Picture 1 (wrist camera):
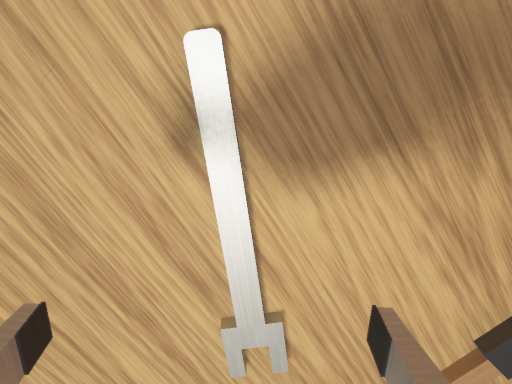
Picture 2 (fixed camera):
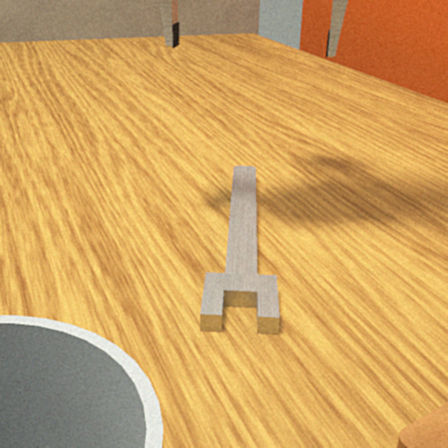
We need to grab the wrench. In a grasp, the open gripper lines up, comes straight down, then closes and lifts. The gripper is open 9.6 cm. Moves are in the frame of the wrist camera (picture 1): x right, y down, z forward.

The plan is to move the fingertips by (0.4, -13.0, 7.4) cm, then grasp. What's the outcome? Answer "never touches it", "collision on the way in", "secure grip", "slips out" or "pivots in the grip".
never touches it

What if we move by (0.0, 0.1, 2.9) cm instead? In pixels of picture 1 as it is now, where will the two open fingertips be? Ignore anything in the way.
(90, 298) and (346, 300)

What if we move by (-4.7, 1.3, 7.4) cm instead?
(33, 296) and (229, 298)

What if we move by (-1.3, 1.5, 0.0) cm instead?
(5, 368) and (325, 370)
